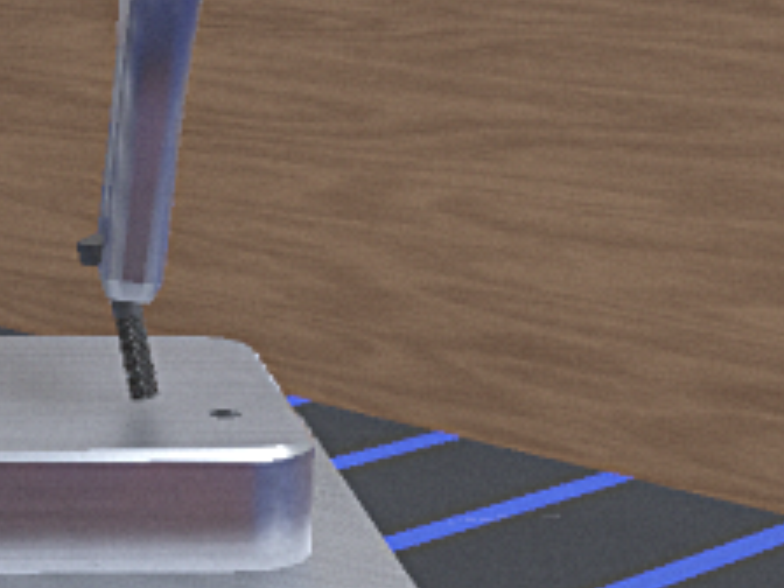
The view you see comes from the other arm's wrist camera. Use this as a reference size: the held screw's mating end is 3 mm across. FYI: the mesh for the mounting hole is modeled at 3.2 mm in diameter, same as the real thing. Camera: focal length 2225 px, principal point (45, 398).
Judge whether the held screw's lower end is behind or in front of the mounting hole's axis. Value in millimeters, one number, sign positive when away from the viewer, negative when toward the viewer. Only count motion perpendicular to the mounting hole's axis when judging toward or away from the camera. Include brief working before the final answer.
Tip at (144, 396), mounting hole at (224, 413)
Gap along the axis ≈ 1.1 mm
Pushed straight in, it lands at (144, 408)
Its miss has a component of 4.0 px away from the viewer
Scale that way ≈ 2.46 px/mm
Offset = 4.0 / 2.46 = 1.6 mm
=> 1.6
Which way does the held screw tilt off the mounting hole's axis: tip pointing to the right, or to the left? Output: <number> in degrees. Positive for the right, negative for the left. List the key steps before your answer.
Tip at (144, 396)
10 mm back along its center line: (125, 297)
If it were straight, that would be at (146, 295)
The difference has a component of 21.3 px to the left
At about 10.39 px/mm, that's 21.3 / 10.39 = 2.1 mm
Its tail end leans asin(2.1 / 10) = 12° that way, so its tip points to the right
=> 12
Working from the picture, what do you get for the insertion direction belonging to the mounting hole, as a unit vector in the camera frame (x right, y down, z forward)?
[-0.01, 0.97, 0.23]
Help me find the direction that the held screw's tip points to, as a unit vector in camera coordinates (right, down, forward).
[0.20, 0.96, 0.22]
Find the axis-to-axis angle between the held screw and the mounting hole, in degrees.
12 degrees
